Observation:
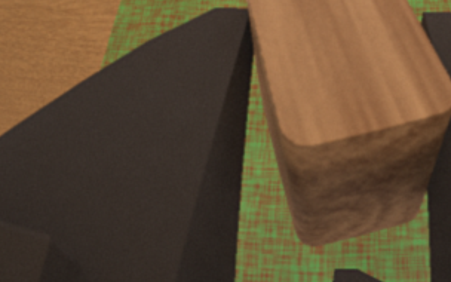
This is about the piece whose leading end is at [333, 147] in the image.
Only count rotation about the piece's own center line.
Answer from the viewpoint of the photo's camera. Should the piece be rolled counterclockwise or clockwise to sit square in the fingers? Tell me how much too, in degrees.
clockwise, 17°

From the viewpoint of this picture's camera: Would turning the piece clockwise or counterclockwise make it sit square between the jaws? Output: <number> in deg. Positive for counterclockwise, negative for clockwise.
-17

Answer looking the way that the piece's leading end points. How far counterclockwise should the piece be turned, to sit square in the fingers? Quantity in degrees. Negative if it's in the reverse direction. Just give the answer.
-17

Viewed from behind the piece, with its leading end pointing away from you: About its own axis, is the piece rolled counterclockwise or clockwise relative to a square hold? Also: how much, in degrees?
counterclockwise, 17°
